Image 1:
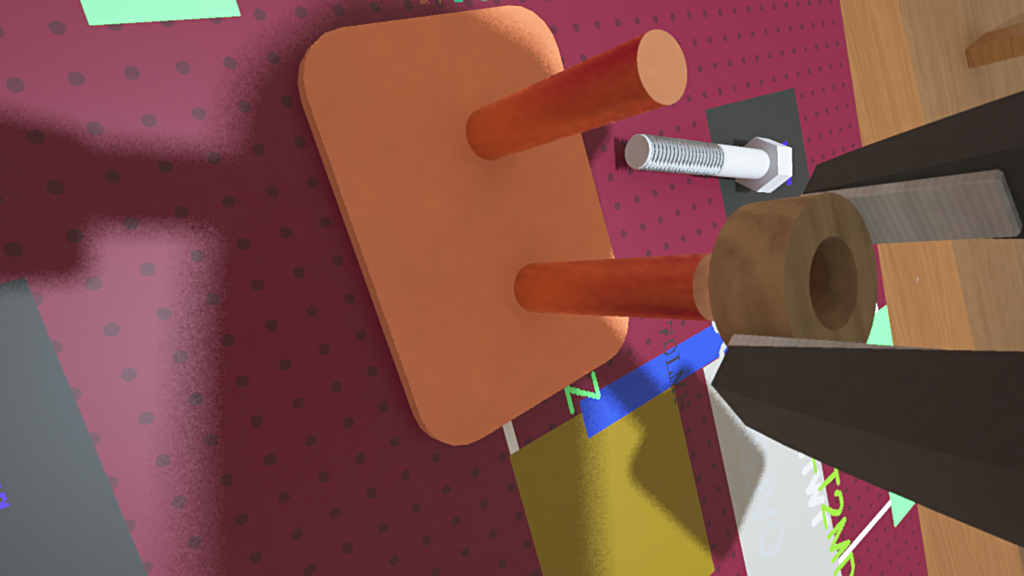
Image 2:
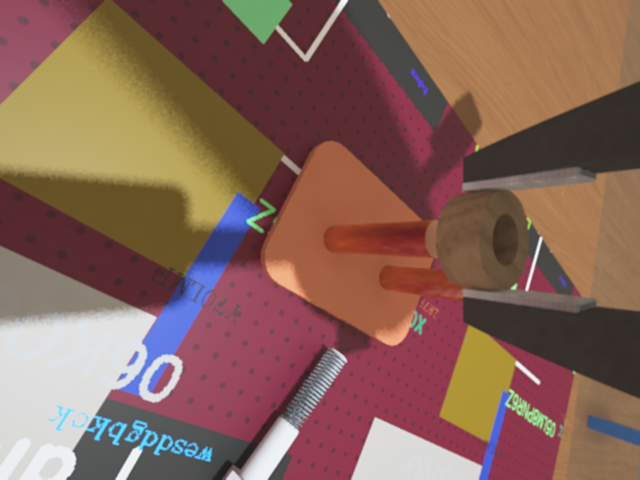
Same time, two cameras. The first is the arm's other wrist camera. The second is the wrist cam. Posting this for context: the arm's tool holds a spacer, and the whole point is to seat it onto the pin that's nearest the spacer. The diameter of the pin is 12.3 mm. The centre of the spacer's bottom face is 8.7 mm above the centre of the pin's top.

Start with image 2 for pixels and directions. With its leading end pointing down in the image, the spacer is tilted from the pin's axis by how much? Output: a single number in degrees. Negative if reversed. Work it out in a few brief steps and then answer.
Leading end at x=463, y=239
10 mm back along its center line: x=496, y=239
If it were straight, that would be at x=496, y=239
The difference has a component of 0.0 px down in the image
At about 3.63 px/mm, that's 0.0 / 3.63 = 0.0 mm
Its back end leans asin(0.0 / 10) = 0° that way
=> 0

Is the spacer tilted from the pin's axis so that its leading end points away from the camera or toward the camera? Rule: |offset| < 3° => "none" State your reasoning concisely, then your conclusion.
Leading end at x=463, y=239
10 mm back along its center line: x=496, y=239
If it were straight, that would be at x=496, y=239
The difference has a component of 0.1 px away from the camera
At about 1.86 px/mm, that's 0.1 / 1.86 = 0.1 mm
Its back end leans asin(0.1 / 10) = 1° that way, so its leading end points toward the camera
=> none
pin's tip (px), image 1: x=714, y=287
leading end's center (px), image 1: x=758, y=284
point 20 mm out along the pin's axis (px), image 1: x=826, y=286
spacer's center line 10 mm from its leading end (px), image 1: x=817, y=283
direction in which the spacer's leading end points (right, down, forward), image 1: [-0.57, 0.01, 0.82]
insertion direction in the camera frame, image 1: [-0.58, 0.00, 0.82]
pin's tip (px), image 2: x=437, y=239
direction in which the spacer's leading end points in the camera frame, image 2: [-0.59, 0.00, 0.81]
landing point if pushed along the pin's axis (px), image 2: x=438, y=239
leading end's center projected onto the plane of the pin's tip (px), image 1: x=714, y=284
